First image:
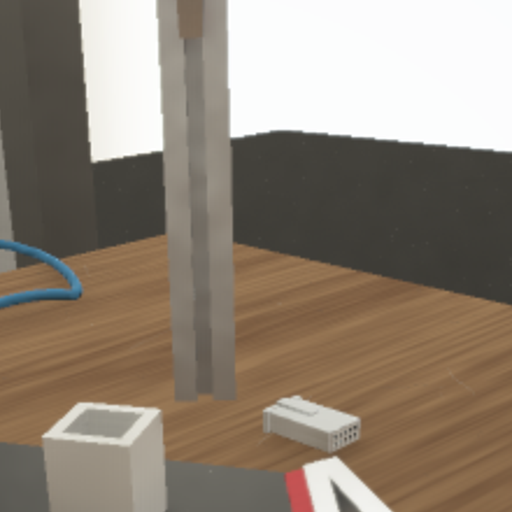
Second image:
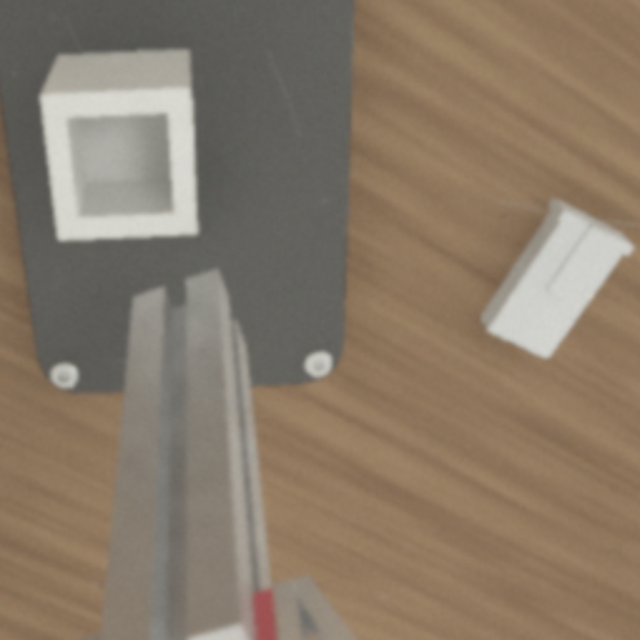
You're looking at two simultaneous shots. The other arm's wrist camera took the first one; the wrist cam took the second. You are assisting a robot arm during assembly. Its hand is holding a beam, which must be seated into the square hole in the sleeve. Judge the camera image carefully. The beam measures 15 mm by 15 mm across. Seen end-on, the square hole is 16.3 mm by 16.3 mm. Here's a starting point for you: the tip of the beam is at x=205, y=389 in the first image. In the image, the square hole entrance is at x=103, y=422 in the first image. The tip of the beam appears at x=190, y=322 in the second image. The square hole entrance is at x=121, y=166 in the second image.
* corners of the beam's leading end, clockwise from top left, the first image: x=177, y=380, x=234, y=378, x=236, y=400, x=175, y=401
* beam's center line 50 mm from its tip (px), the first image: x=198, y=188
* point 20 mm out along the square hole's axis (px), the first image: x=97, y=348
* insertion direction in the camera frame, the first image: [0.05, 0.90, 0.43]
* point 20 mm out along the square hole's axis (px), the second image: x=115, y=205
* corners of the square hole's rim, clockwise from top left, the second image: x=66, y=117, x=168, y=112, x=174, y=213, x=77, y=218
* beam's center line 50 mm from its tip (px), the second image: x=192, y=473
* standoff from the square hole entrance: 7.3 mm
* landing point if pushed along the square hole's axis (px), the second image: x=190, y=305
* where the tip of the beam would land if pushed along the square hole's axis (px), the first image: x=206, y=416
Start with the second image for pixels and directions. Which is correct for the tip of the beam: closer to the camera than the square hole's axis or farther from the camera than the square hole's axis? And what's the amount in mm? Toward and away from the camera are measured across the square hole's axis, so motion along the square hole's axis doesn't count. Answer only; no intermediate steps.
farther, 23.2 mm
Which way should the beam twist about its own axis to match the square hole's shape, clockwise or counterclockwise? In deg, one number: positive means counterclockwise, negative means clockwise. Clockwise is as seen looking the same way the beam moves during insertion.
-17
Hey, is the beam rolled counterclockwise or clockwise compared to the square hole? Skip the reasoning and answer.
counterclockwise
